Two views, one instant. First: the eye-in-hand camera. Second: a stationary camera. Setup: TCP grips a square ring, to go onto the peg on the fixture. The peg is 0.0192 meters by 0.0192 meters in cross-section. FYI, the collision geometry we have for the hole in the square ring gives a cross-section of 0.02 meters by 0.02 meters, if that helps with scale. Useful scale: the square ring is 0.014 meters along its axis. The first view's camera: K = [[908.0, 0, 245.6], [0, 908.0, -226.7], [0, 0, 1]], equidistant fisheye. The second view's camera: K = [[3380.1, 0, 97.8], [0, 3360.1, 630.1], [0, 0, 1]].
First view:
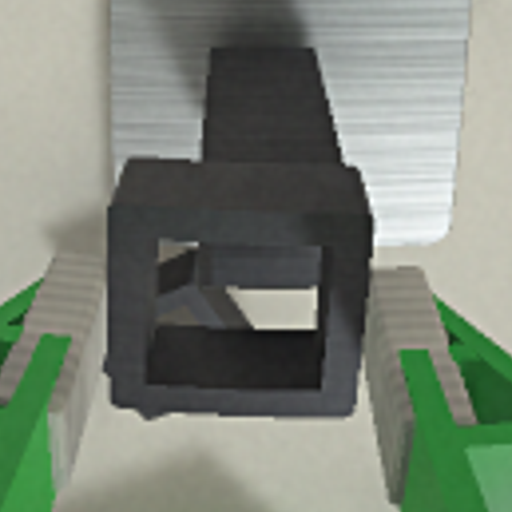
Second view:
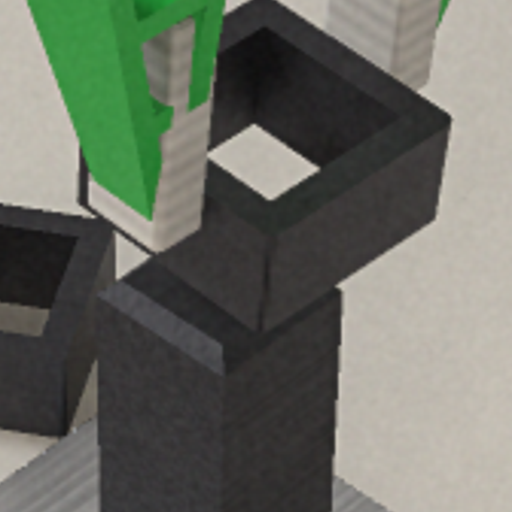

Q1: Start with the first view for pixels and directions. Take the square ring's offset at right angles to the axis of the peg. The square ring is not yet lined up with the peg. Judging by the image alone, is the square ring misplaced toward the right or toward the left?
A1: Toward the left

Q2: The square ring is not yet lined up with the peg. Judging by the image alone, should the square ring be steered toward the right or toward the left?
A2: Toward the right

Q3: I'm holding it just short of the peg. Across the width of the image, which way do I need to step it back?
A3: To the right.

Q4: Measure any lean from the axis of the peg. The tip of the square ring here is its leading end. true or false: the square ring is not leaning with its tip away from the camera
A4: false

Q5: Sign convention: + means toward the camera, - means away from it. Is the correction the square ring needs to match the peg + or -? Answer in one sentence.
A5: The correction is -.

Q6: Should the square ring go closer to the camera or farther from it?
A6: Farther
